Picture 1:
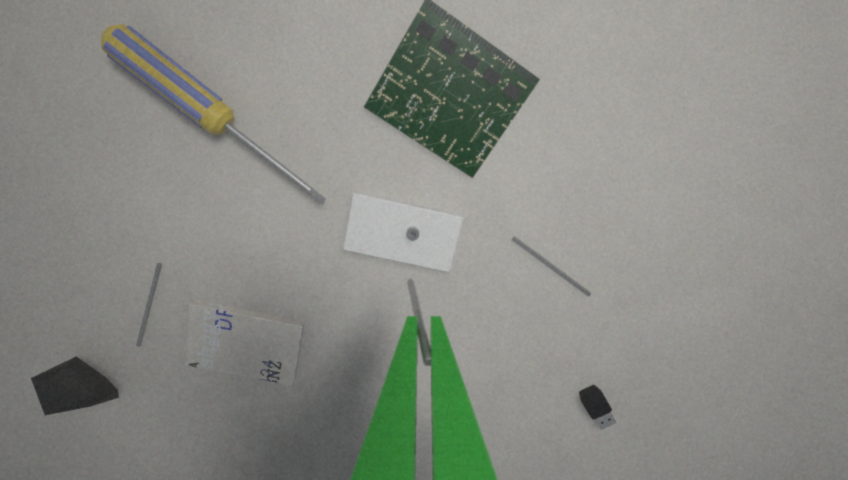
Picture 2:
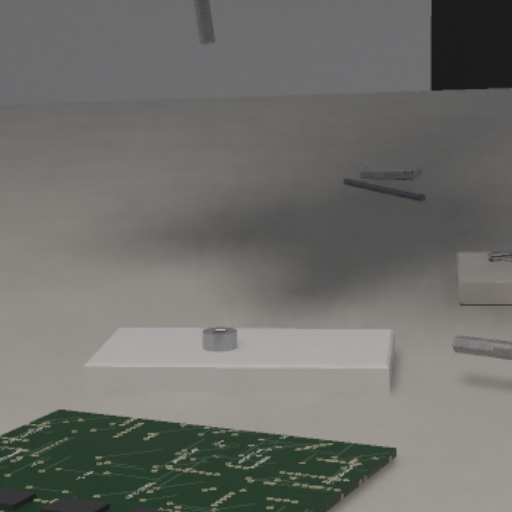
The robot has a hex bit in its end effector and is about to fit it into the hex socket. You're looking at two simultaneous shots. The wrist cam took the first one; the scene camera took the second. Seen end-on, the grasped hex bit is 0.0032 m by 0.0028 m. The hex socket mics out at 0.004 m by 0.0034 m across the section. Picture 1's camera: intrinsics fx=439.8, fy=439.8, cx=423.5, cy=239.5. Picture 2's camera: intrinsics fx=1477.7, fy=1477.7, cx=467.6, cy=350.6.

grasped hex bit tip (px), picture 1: [410, 281]
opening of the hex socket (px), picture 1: [412, 234]
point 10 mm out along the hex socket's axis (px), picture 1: [412, 240]
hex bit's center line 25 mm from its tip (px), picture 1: [416, 306]
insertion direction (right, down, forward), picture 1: [0.00, -0.32, 0.95]
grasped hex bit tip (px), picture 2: [207, 43]
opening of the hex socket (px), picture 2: [219, 330]
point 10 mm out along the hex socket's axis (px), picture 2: [218, 287]
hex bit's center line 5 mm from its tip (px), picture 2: [204, 20]
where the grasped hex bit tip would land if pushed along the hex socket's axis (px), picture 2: [216, 329]
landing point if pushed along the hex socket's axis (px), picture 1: [413, 236]

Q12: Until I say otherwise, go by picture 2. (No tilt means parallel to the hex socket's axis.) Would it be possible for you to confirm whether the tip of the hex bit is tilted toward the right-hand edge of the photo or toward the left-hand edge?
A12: It is tilted toward the right-hand edge.

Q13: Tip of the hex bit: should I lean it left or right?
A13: Left.

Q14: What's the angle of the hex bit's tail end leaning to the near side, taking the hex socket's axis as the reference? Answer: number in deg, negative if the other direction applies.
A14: 1

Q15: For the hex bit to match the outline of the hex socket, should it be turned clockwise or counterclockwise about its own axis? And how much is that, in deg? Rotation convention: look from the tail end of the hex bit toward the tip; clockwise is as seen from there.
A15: Unclear from this view: probably between 18° clockwise and 27° counterclockwise. I'd look again from closer, or from another side.
